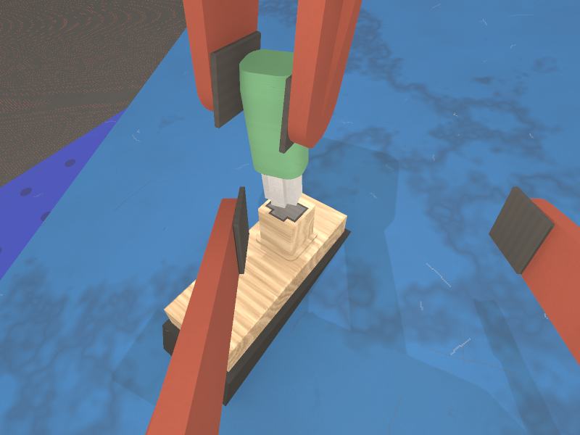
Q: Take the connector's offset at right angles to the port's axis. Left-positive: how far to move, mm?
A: -1 mm
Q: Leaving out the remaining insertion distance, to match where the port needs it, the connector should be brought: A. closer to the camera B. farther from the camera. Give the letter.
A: B
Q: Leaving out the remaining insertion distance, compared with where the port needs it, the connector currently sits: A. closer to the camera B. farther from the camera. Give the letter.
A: A
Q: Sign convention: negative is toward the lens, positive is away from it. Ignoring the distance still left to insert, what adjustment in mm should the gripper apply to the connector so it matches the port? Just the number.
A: 1
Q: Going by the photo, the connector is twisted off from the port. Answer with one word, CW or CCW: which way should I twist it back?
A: CW
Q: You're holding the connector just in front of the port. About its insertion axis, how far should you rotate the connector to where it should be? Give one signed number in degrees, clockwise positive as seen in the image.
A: +16°
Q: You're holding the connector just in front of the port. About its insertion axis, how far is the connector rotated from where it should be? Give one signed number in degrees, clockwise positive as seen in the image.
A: -16°
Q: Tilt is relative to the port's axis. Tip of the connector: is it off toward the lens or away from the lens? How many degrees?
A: Away from the lens, 3°
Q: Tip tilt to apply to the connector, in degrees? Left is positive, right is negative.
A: +3°
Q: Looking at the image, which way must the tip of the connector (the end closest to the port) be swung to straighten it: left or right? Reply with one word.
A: left
